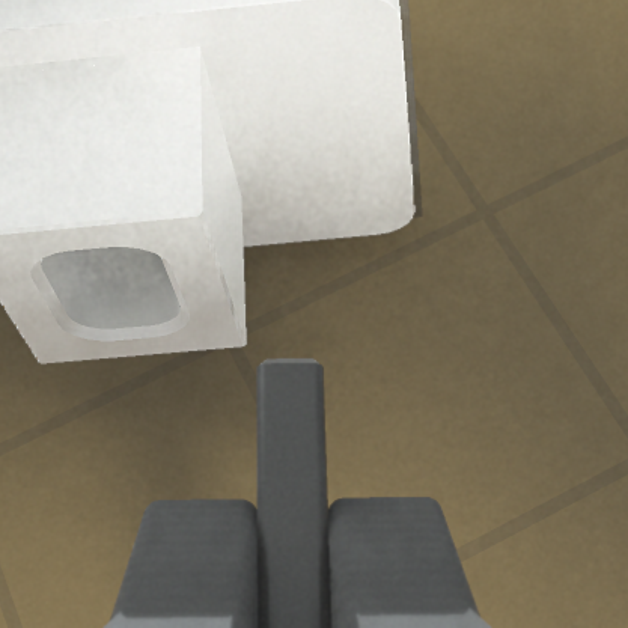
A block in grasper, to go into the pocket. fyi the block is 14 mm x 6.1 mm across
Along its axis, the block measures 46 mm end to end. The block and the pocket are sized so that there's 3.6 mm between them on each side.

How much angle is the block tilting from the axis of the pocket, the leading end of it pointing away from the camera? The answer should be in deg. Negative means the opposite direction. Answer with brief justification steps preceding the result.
If it were straight, the block would be seen about 68° from end-on
It's seen about 66° from end-on
Its rear end leans 68 - 66 = 2° toward the camera, so its leading end points away from the camera
Answer: 2
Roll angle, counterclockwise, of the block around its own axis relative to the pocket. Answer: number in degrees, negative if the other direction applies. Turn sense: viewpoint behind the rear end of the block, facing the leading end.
-6
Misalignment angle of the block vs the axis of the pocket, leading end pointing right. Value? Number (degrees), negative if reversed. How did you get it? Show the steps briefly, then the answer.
Leading end at (290, 386)
20 mm back along its center line: (294, 601)
If it were straight, that would be at (301, 603)
The difference has a component of 7.4 px left
At about 11.47 px/mm, that's 7.4 / 11.47 = 0.6 mm
Its rear end leans asin(0.6 / 20) = 2° that way, so its leading end points right
Answer: 2
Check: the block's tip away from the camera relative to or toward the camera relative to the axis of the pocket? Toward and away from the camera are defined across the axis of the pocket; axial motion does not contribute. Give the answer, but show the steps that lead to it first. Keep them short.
Leading end at (290, 386), pocket at (112, 296)
Gap along the axis ≈ 19.1 mm
Pushed straight in, it lands at (281, 210)
Its miss has a component of 83.1 px toward the camera
Scale that way ≈ 4.33 px/mm
Offset = 83.1 / 4.33 = 19.2 mm
Answer: toward
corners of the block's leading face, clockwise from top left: (265, 358), (314, 358), (313, 412), (268, 413)
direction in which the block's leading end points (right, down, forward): [0.00, -0.81, 0.58]
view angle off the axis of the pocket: 64°
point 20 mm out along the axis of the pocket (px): (108, 469)
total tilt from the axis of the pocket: 3°
